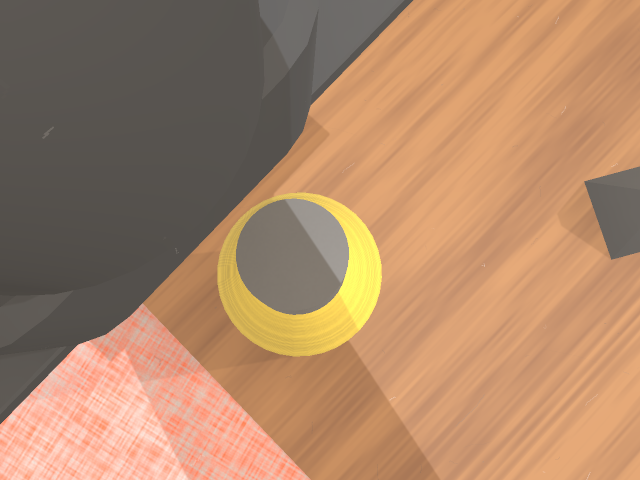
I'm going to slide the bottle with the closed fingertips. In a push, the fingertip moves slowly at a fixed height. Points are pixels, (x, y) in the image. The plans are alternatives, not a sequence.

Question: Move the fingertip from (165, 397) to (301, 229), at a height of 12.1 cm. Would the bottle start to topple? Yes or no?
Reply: Yes

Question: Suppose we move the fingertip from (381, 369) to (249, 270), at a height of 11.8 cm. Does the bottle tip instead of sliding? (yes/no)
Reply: yes
